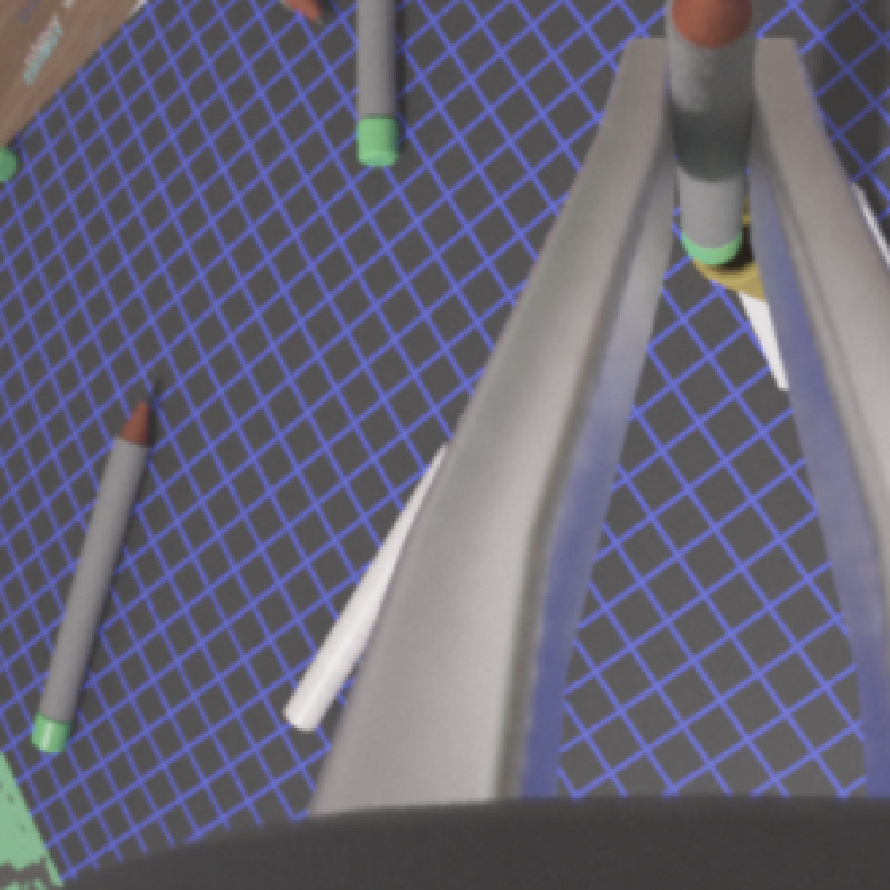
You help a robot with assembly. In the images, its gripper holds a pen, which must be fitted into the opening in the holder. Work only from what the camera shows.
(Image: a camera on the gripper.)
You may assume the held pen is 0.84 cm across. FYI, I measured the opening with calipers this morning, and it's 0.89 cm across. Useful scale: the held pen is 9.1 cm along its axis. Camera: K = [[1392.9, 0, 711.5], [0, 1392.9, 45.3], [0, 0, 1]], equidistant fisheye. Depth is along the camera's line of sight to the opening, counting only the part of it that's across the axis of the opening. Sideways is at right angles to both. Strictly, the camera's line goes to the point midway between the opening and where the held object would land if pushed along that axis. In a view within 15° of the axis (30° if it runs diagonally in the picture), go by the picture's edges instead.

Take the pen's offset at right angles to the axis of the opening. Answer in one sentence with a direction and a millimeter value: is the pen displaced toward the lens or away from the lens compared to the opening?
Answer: It is displaced 1 mm away from the lens.
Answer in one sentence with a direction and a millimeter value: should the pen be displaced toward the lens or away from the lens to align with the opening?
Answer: It should be displaced 1 mm toward the lens.
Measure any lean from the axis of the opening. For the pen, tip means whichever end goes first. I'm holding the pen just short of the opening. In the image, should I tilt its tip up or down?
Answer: Up
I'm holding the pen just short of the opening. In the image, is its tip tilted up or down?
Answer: Down
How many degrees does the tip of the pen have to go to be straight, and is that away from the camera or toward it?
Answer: 16°, toward the camera
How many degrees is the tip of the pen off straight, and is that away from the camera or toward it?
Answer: 16°, away from the camera
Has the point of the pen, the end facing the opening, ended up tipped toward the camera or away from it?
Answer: Away from it
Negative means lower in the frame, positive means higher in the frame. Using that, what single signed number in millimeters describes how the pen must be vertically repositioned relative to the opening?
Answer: +1 mm
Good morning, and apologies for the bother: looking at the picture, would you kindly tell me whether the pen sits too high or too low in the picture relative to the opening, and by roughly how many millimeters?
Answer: Too low, by 1 mm
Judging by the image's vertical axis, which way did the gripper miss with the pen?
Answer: Down
